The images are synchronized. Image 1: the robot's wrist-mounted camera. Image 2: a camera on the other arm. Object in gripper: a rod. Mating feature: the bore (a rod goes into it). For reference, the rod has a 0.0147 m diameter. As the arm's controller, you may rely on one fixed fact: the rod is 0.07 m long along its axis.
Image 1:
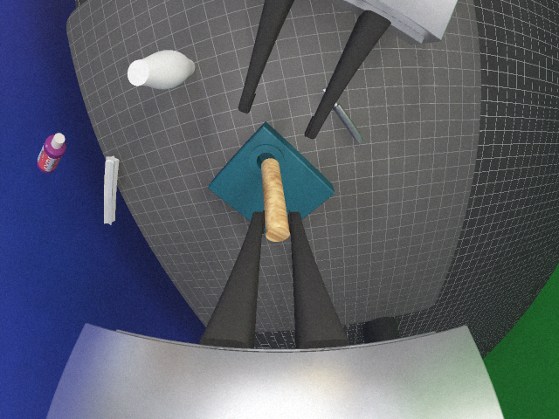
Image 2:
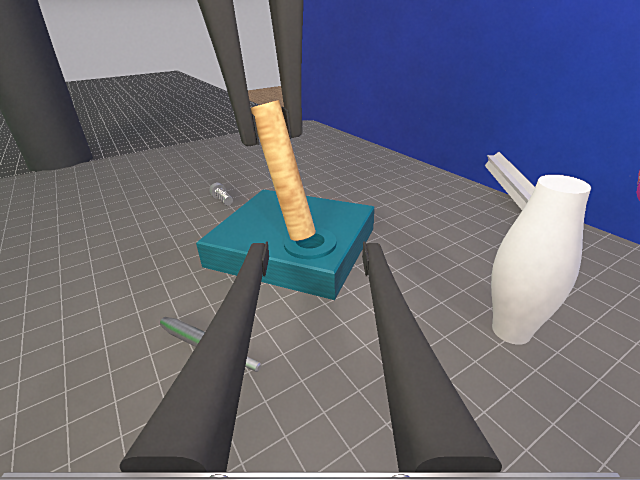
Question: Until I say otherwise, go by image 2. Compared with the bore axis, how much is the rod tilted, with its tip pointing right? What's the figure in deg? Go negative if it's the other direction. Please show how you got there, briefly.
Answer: Tip at [302, 234]
50 mm back along its center line: [276, 145]
If it were straight, that would be at [297, 146]
The difference has a component of 21.1 px left
At about 2.03 px/mm, that's 21.1 / 2.03 = 10.4 mm
Its rear end leans asin(10.4 / 50) = 12° that way, so its tip points right
Final answer: 12

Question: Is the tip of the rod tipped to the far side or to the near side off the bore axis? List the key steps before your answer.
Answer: If it were straight, the rod would be seen about 59° from end-on
It's seen about 70° from end-on
Its rear end leans 70 - 59 = 11° to the far side, so its tip points to the near side
Final answer: near side

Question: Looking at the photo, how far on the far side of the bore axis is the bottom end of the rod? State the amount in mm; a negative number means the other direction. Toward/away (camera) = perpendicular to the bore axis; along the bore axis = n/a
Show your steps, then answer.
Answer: Image 2: tip at [302, 234], bore at [310, 240]
Image 1: tip at [270, 165], bore at [266, 161]
Let g be the gap along the axis, d the offset away from image 2's camera, and s the offset to the right in image 2
s ≈ -3.9 mm
In image 2 it looks 3.5 mm out along the axis: 0.84 g + 0.54 d + 0.01 s = 3.5
In image 1 it looks 2.3 mm out along the axis: 0.38 g + 0.92 d - 0.04 s = 2.3
Solving: g = 3.7 mm, d = 0.8 mm
Final answer: 0.8

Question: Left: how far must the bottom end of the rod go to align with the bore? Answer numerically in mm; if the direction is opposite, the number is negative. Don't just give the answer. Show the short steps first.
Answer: Tip at [302, 234], bore at [310, 240]
Gap along the axis ≈ 3.7 mm
Pushed straight in, it lands at [303, 240]
Its miss has a component of 6.9 px left
Scale that way ≈ 1.78 px/mm
Offset = 6.9 / 1.78 = 3.9 mm
Final answer: -3.9

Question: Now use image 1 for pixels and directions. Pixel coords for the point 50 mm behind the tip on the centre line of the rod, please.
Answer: [275, 210]

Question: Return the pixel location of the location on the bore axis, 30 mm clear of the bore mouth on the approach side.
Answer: [262, 177]

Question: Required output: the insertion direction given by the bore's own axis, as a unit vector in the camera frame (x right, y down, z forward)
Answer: [0.05, -0.54, 0.84]

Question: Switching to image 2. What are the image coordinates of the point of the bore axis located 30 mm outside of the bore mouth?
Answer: [307, 191]

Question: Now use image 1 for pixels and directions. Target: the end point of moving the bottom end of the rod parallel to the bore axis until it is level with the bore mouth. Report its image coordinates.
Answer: [270, 164]
